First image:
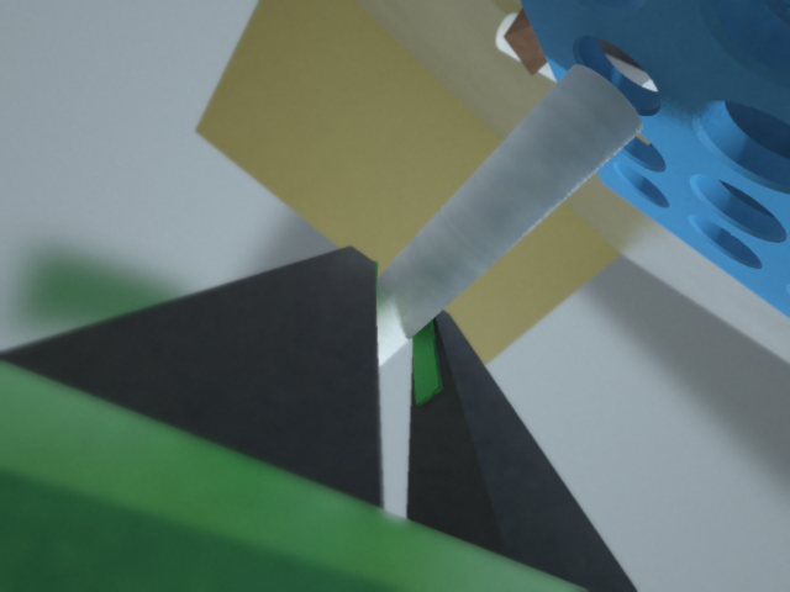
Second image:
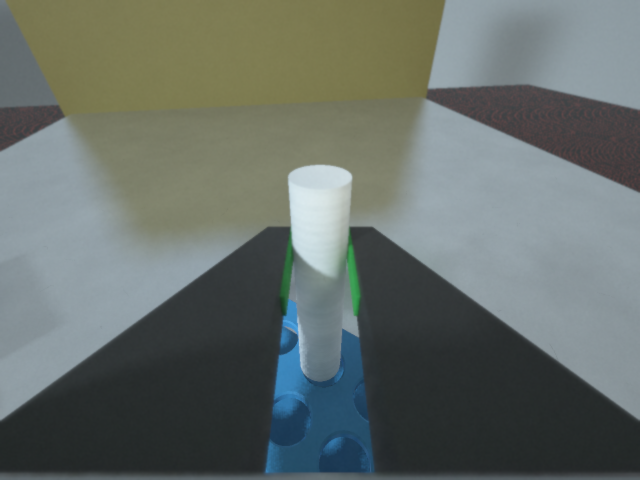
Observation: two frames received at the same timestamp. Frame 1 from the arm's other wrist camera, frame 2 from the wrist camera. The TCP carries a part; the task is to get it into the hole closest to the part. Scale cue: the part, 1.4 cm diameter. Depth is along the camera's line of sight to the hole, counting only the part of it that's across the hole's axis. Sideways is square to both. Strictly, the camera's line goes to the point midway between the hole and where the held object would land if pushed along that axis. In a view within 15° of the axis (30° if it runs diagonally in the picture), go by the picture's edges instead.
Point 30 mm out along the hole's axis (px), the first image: (468, 230)
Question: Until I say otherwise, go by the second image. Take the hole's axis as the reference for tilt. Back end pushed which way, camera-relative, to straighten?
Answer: Toward the camera.
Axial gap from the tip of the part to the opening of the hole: 2.5 mm
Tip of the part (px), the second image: (320, 362)
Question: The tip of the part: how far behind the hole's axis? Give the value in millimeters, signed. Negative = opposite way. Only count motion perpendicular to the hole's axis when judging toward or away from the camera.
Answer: -0.4
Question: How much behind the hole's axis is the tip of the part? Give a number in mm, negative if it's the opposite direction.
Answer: -0.4
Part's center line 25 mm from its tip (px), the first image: (482, 221)
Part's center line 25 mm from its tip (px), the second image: (320, 314)
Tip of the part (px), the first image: (605, 99)
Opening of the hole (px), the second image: (323, 364)
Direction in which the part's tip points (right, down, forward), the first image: [0.63, -0.65, -0.43]
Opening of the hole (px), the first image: (614, 78)
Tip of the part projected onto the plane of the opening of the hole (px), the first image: (620, 84)
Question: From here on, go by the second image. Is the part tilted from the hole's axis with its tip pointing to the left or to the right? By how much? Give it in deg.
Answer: 0.1° left
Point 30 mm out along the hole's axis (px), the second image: (324, 311)
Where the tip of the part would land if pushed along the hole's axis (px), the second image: (320, 365)
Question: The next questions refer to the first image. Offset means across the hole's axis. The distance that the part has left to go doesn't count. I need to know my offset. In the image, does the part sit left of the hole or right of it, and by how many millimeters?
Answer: Right of it, 1.3 mm
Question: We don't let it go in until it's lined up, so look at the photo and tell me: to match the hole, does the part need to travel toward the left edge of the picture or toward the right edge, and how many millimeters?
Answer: Toward the left edge, 1.3 mm
